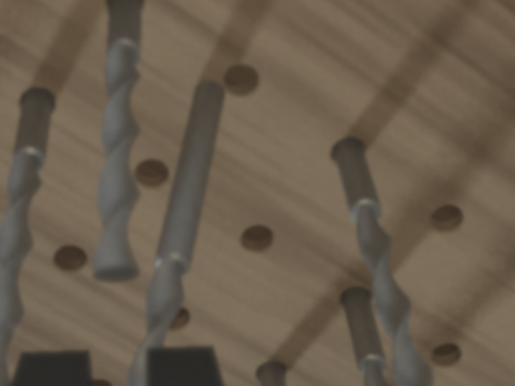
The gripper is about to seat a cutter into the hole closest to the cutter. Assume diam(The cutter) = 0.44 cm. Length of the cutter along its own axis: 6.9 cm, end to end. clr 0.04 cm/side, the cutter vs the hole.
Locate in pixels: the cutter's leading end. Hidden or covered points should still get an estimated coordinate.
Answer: (210,90)

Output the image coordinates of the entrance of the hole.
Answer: (241,80)

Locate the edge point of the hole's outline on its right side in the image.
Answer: (259,78)

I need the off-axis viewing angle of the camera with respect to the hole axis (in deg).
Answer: 34°

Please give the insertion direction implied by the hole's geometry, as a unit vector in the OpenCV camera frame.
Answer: [-0.02, -0.45, 0.89]

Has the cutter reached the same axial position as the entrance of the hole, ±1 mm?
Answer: yes

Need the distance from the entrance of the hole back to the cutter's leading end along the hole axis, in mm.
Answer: 0.6 mm

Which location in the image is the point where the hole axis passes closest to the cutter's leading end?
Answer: (241,83)

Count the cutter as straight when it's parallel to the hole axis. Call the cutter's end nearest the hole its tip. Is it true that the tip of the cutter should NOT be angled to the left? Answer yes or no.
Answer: no

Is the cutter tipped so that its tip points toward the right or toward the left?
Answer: Its tip points toward the right.

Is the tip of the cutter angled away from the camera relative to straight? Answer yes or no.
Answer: no

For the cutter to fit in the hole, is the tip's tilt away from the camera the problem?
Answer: No

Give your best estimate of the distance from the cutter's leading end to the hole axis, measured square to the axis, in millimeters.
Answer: 4.6 mm
